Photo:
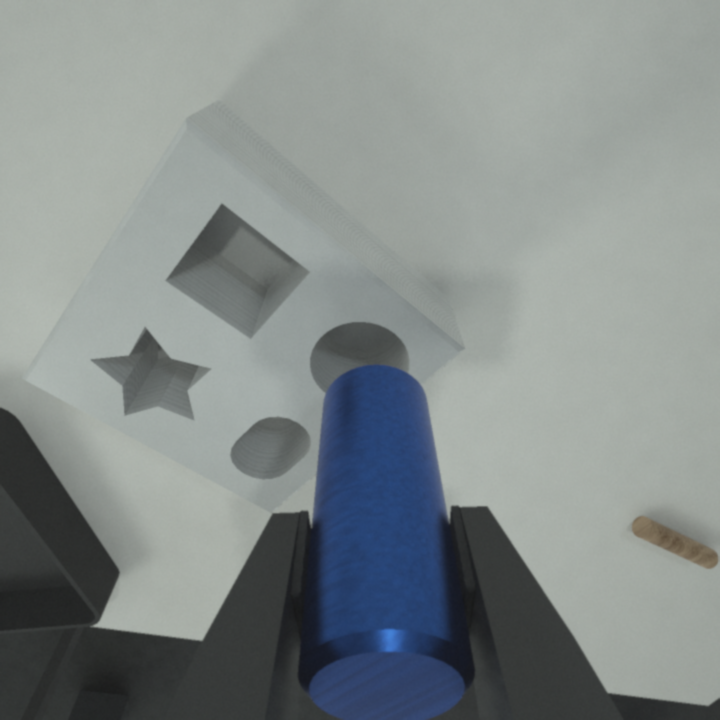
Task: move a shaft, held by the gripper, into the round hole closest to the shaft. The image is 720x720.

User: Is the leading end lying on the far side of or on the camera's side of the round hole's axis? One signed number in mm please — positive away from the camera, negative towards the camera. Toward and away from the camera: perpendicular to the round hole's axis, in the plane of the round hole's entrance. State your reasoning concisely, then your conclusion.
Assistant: Leading end at (375, 403), round hole at (359, 365)
Gap along the axis ≈ 20.8 mm
Pushed straight in, it lands at (373, 360)
Its miss has a component of 5.1 px towards the camera
Scale that way ≈ 2.74 px/mm
Offset = 5.1 / 2.74 = 1.9 mm
Final answer: -1.9

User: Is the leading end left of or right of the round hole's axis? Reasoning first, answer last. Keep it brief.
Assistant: Leading end at (375, 403), round hole at (359, 365)
Gap along the axis ≈ 20.8 mm
Pushed straight in, it lands at (373, 360)
Its miss has a component of 13.7 px right
Scale that way ≈ 3.3 px/mm
Offset = 13.7 / 3.3 = 4.2 mm
Final answer: right
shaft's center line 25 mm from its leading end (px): (377, 471)
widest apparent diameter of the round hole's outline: 100 px
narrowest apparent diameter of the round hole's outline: 82 px
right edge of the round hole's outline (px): (409, 364)
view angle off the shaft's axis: 38 degrees
